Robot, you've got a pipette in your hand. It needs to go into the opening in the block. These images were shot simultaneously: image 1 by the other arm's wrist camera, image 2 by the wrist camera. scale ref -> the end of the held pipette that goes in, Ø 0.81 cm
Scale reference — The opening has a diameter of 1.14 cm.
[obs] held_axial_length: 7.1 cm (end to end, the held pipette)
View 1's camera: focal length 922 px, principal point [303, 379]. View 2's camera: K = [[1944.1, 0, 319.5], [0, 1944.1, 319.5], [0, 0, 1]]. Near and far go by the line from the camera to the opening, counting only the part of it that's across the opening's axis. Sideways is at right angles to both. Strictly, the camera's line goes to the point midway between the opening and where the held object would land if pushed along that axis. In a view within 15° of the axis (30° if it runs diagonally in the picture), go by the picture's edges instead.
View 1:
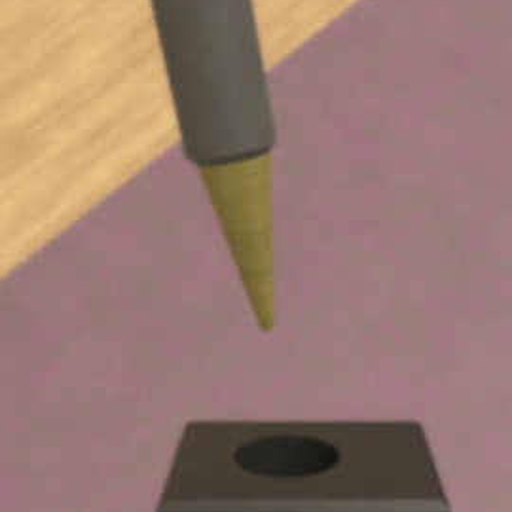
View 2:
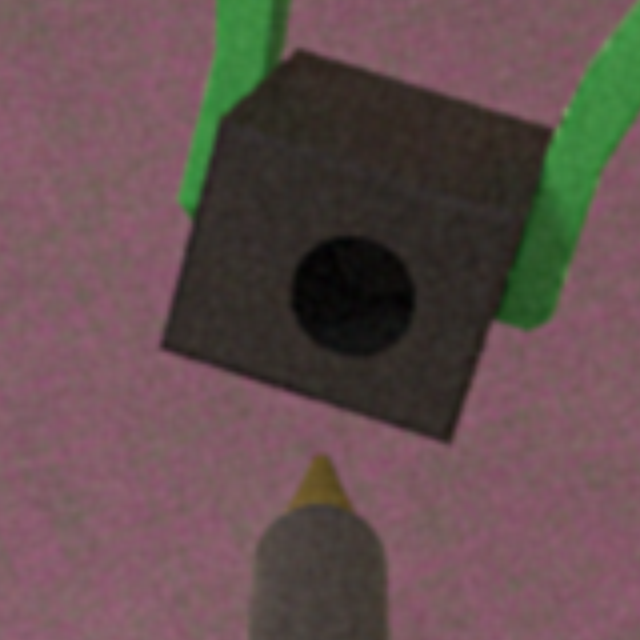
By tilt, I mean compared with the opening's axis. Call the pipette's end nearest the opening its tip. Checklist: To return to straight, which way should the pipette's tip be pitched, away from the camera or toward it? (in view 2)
The tip should be pitched 5° toward the camera.
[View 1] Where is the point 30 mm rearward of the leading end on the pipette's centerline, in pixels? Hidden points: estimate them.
[212, 55]
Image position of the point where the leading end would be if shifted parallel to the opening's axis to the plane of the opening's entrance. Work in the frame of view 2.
[343, 416]
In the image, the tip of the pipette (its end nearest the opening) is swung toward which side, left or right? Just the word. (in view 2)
left
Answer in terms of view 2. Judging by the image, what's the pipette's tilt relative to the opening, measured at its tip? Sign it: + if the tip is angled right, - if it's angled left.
-9°
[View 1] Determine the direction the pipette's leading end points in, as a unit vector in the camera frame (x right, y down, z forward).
[0.18, 0.91, 0.36]
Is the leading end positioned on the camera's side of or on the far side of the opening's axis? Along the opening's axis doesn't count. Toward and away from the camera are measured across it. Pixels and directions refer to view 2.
Far side
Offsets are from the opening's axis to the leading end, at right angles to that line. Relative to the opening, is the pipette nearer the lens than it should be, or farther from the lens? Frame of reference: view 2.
Farther
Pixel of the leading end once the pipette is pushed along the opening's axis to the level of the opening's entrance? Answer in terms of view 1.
[269, 417]
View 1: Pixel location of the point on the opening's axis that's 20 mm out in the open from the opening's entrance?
[285, 270]
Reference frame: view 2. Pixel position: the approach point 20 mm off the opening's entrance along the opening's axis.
[308, 372]
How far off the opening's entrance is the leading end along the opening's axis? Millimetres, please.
10.8 mm
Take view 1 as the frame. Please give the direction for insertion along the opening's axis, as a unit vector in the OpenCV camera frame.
[0.00, 0.95, 0.32]
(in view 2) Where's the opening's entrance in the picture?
[352, 297]
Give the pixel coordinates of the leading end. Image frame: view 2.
[321, 461]
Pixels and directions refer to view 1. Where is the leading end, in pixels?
[267, 329]
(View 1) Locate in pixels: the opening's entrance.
[287, 455]
